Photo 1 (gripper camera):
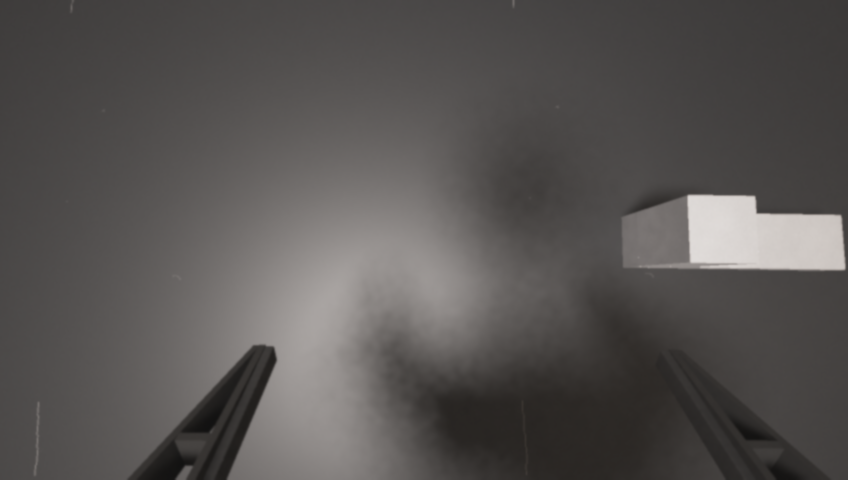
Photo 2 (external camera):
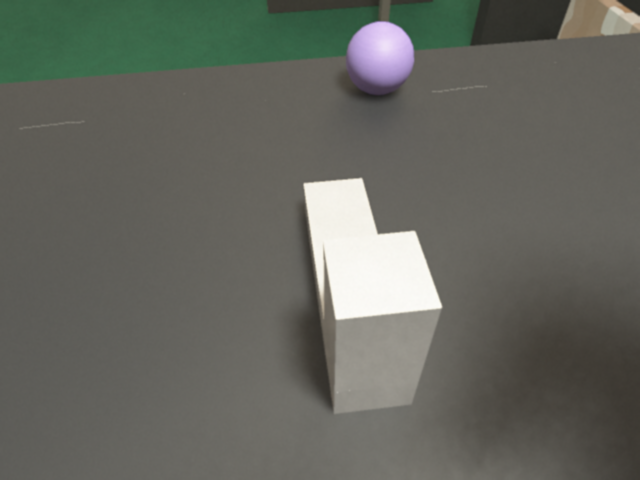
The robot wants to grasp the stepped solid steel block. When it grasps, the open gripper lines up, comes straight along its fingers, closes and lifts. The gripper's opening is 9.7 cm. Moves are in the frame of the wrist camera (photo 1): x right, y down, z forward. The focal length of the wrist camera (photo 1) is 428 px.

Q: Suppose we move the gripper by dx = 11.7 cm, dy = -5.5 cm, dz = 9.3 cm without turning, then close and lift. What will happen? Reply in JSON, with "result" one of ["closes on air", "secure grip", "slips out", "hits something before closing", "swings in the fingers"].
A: {"result": "secure grip"}

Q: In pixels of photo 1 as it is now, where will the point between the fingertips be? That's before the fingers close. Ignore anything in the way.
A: (694, 184)

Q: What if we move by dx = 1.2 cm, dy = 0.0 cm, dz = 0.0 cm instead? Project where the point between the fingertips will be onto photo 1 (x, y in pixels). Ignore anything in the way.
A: (512, 354)

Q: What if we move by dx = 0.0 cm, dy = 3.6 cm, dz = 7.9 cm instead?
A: (448, 388)

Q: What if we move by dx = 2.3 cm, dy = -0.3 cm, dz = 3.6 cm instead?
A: (522, 316)

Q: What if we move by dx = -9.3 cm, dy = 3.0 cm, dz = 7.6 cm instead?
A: (234, 376)
